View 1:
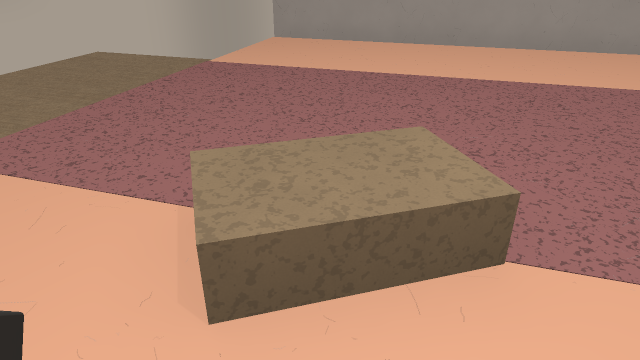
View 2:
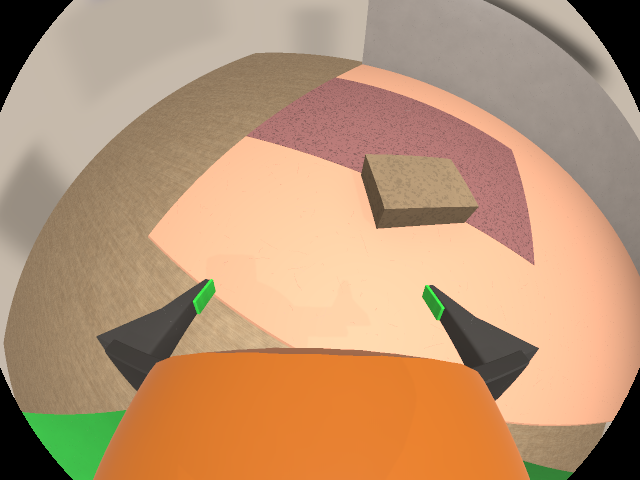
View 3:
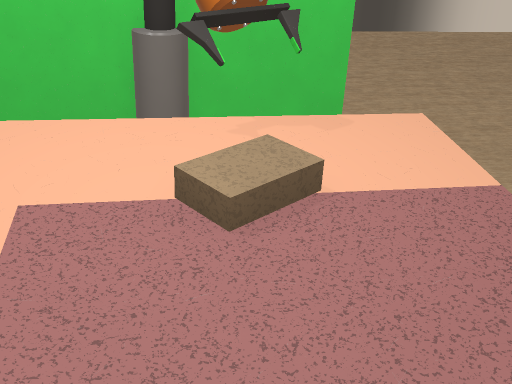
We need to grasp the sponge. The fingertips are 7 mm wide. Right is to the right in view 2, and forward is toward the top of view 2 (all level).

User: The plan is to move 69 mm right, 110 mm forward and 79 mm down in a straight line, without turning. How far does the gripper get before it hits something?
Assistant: About 113 mm
